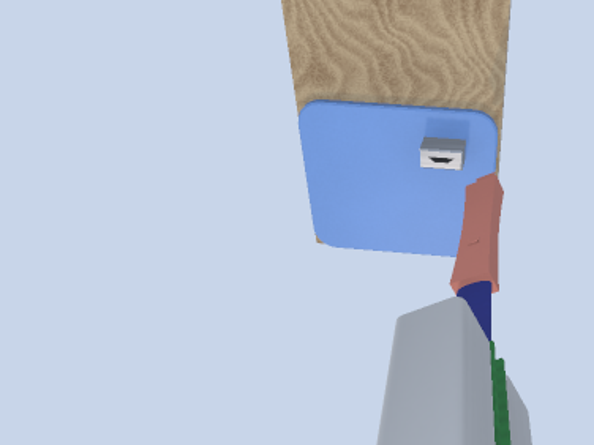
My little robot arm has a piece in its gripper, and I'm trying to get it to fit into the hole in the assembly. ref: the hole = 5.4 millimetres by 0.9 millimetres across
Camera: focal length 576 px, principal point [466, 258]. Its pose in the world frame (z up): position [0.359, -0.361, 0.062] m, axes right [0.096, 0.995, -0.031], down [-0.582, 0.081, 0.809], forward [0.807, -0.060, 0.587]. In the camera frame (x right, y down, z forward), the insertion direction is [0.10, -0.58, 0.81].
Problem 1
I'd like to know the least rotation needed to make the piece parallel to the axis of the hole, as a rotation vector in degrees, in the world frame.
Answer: [0, 1, 1]
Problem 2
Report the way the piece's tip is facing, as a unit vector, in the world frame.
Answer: [1.00, -0.02, 0.01]
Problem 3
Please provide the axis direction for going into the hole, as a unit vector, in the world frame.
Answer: [1.00, 0.00, 0.00]
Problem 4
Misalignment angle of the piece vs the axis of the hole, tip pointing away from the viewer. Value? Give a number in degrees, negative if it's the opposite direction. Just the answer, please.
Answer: 1
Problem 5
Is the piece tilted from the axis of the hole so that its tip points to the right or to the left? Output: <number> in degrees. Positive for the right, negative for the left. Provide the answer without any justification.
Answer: -1
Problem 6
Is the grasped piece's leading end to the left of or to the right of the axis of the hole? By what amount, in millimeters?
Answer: 11 mm right
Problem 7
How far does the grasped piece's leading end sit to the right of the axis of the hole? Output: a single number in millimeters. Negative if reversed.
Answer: 11
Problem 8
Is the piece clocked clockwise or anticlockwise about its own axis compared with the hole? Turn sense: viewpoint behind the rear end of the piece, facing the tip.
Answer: anticlockwise
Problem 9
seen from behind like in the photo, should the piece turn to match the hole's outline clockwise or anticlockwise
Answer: clockwise
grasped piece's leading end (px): [486, 176]
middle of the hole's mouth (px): [441, 160]
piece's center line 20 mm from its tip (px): [481, 223]
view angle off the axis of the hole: 27°
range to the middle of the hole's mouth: 13.5 cm
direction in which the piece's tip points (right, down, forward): [0.08, -0.58, 0.81]
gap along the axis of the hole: 6 mm
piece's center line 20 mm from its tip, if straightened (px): [479, 224]
